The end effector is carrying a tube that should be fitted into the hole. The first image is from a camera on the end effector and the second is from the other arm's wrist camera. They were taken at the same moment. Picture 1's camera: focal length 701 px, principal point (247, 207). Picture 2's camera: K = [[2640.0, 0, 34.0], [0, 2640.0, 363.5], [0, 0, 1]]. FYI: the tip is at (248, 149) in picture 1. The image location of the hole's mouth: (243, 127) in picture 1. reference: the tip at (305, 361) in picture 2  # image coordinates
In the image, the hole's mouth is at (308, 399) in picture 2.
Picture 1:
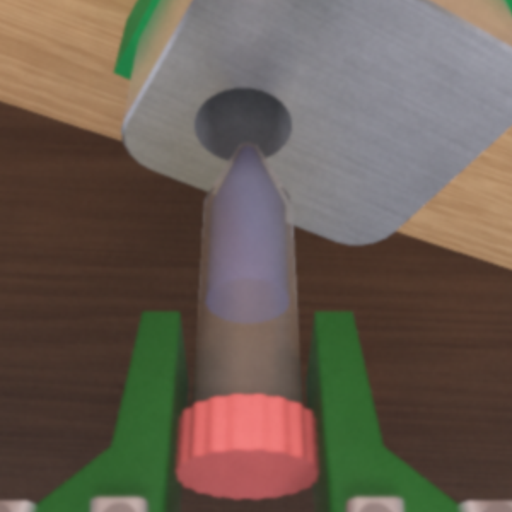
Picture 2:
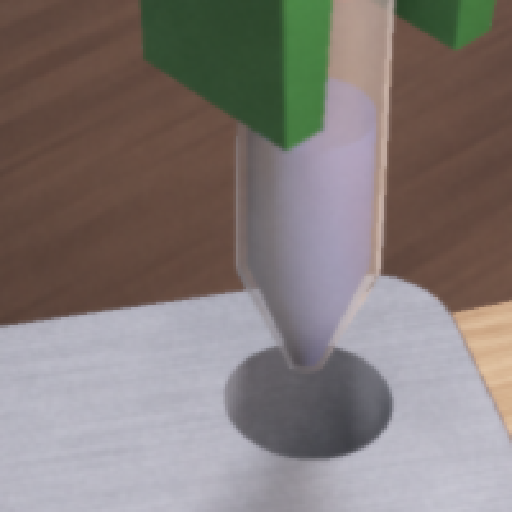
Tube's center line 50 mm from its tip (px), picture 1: (247, 368)
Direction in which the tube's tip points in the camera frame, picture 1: [0.00, -0.77, 0.64]
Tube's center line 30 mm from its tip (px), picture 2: (310, 164)
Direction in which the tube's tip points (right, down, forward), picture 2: [0.05, 0.76, 0.65]
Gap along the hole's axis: 7.2 mm
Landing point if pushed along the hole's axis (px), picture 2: (302, 404)
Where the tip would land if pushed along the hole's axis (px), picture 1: (248, 126)
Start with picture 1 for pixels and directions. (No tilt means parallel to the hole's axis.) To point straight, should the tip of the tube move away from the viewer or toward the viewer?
away
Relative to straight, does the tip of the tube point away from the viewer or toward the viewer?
toward
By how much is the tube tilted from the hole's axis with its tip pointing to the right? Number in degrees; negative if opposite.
0
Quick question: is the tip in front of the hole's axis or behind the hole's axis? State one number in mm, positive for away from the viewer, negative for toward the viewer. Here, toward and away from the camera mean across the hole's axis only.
-0.1
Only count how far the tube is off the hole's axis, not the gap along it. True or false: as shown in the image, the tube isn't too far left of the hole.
True
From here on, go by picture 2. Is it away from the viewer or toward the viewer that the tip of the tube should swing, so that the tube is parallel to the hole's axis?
Away
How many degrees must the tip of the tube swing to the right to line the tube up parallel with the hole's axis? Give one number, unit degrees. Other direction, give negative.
-2
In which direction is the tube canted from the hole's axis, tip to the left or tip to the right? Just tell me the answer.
Right
